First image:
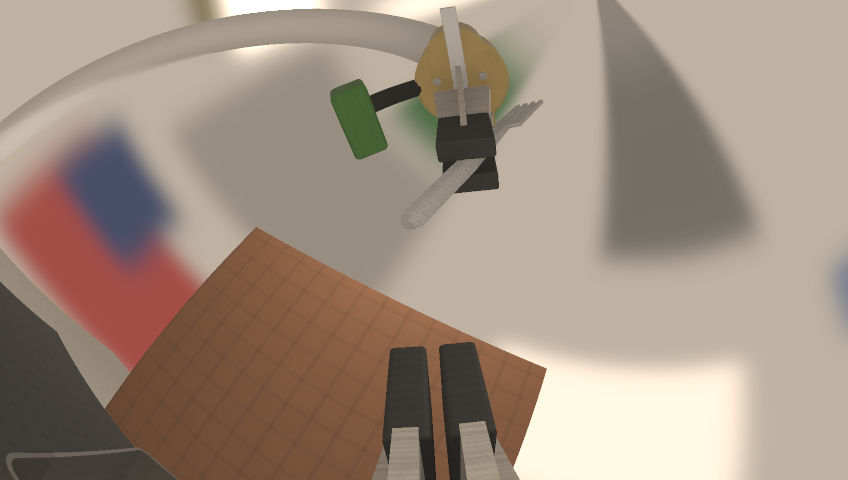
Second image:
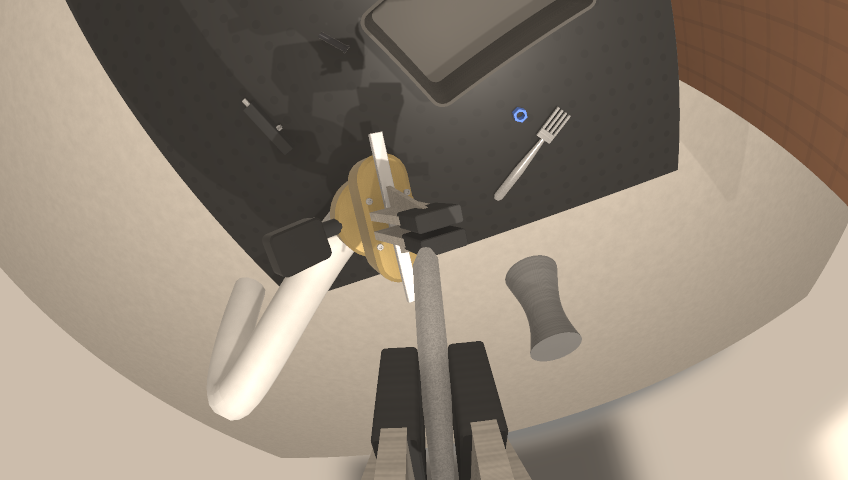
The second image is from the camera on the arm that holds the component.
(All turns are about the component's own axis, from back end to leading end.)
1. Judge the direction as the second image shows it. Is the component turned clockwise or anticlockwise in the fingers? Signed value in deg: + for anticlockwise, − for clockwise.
-19.1

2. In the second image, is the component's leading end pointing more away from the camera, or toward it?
Away

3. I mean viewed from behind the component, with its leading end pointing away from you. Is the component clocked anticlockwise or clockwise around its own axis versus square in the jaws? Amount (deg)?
19.1 degrees clockwise

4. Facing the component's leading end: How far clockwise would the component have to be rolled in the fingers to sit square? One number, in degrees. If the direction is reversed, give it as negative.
19.1
